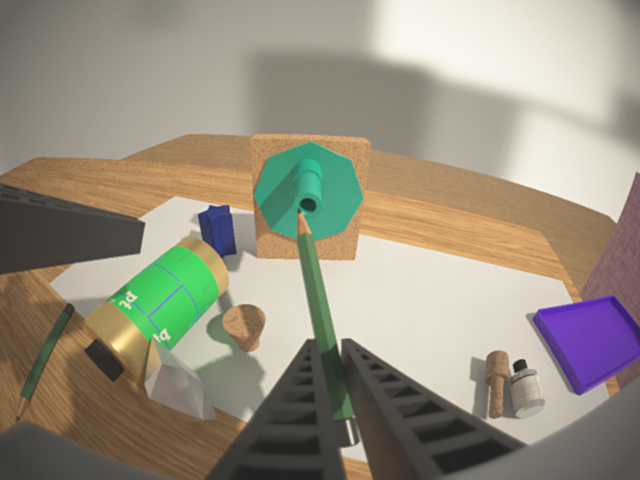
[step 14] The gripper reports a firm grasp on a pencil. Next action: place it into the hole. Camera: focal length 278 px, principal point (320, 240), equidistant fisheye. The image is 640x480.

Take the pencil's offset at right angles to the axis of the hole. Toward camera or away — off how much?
2.6 mm toward the camera.

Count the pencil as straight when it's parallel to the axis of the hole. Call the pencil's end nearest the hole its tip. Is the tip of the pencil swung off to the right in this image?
No.

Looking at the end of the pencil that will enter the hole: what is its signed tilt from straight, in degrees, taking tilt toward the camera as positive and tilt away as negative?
22°

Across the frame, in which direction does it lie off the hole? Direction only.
left

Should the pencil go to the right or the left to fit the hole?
It should go to the right.

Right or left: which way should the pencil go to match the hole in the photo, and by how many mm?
Right, 5.4 mm
